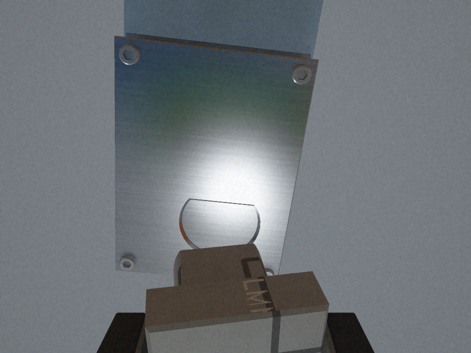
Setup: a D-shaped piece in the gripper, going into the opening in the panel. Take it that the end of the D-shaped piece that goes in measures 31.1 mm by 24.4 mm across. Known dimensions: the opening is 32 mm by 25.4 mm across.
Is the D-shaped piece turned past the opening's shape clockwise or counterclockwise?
counterclockwise
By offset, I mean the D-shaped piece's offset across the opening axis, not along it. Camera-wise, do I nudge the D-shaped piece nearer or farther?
nearer
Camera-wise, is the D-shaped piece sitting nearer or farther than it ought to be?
farther
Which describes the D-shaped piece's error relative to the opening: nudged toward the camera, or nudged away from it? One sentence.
It's nudged away from the camera.
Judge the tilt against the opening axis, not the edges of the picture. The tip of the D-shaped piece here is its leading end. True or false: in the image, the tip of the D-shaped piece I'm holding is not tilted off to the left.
False
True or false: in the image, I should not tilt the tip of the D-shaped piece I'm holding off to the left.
True
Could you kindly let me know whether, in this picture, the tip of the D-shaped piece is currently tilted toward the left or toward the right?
The tip is tilted toward the left.
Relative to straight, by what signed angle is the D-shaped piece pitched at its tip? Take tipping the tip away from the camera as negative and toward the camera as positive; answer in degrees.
+3°
